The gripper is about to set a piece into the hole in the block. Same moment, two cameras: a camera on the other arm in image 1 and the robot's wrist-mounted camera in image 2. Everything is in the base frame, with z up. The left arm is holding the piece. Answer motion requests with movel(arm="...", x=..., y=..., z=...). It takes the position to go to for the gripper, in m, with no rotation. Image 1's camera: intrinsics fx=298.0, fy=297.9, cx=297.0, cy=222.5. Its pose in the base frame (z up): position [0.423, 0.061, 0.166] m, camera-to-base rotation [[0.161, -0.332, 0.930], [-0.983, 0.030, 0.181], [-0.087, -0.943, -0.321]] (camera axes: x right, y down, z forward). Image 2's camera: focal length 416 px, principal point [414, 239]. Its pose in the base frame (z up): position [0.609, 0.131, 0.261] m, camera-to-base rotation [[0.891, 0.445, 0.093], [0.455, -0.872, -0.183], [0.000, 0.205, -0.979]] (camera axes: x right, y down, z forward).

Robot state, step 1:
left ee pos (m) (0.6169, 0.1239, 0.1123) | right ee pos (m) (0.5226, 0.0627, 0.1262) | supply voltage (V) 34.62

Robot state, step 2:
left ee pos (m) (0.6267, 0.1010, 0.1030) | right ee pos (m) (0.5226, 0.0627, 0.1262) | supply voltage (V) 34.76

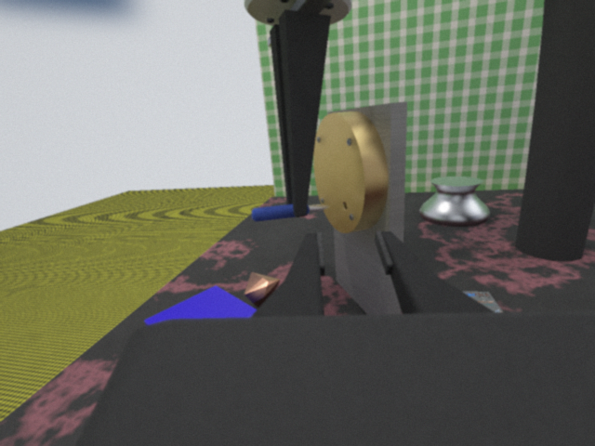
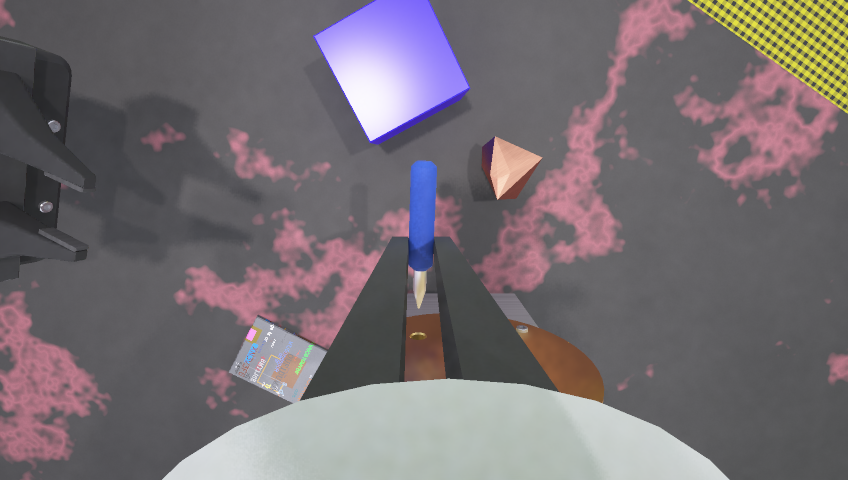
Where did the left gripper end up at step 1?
(0.6169, 0.1239, 0.1123)
